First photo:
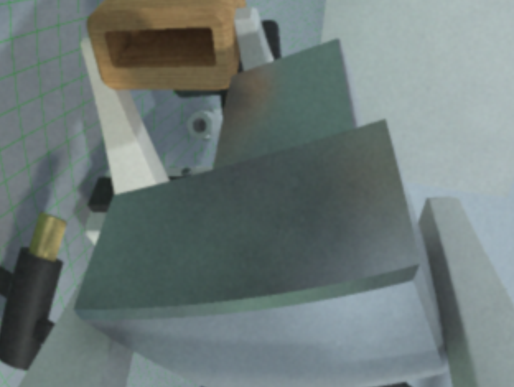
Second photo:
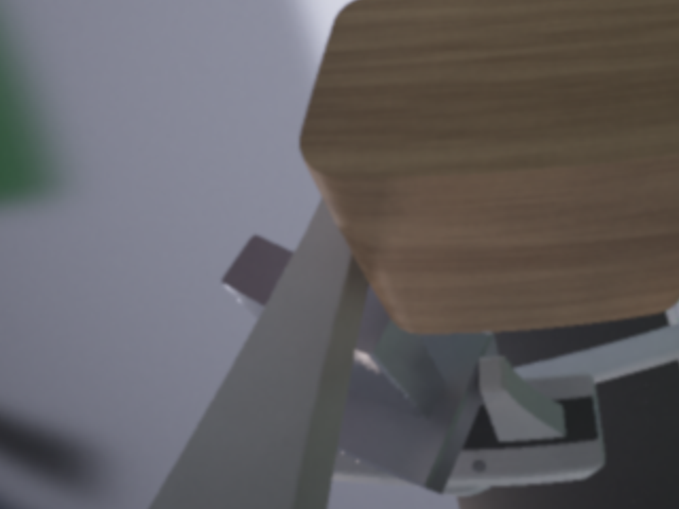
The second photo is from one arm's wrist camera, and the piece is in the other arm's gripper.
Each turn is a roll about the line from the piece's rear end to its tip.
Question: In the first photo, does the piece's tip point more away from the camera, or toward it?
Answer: away
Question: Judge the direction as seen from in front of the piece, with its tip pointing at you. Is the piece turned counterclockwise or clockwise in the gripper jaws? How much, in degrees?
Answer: 22° clockwise
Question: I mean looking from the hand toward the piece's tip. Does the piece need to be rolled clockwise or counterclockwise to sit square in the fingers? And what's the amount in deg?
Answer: 22° clockwise
